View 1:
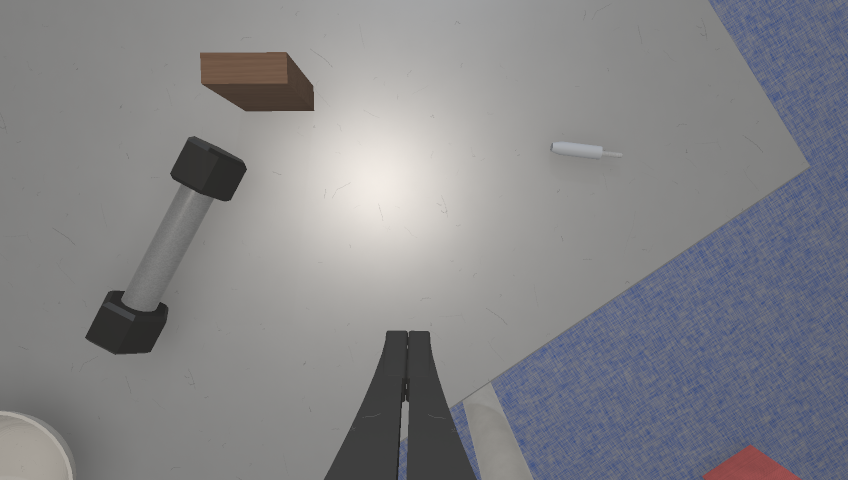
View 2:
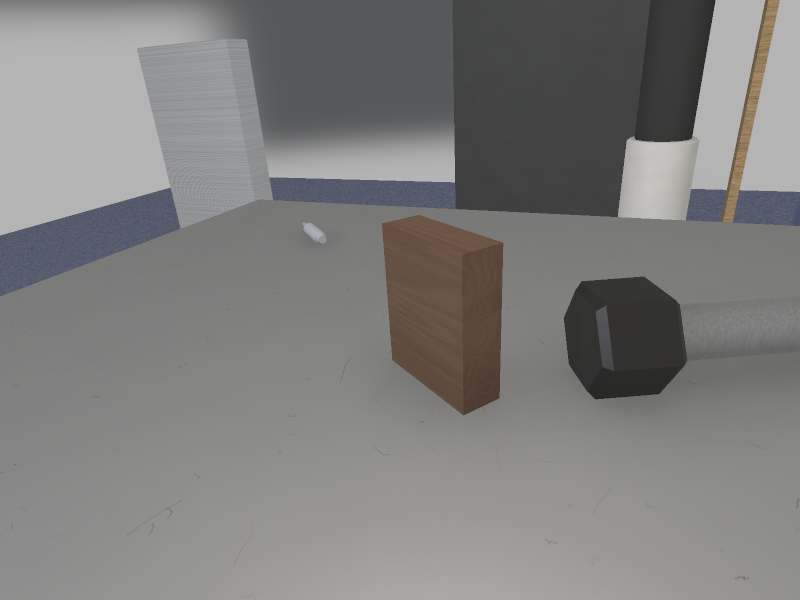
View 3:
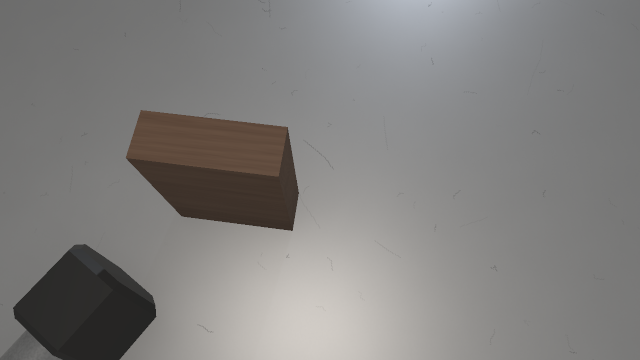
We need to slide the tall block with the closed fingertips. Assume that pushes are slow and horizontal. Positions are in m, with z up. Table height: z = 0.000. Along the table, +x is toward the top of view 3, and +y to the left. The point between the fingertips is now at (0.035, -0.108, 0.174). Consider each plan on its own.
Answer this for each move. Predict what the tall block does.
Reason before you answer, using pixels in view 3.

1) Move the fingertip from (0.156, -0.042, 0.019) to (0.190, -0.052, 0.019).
Center of mass: (226, 178)
Path: (267, 275) to (292, 199)
Looking along the push, its line passes 0.027 m right of the center of mass.
Pushing on the right turns it counterclockwise.
Answer: It slides, and turns counterclockwise by about 25° (seen from above).

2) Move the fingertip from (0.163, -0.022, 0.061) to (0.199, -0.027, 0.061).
Center of mass: (226, 178)
Path: (195, 231) to (217, 139)
The push is 0.061 m up, and the edge of the base is 0.010 m past the center of mass.
Tipping takes table friction over about 0.2, and most tables have more.
Answer: It starts to tip over.
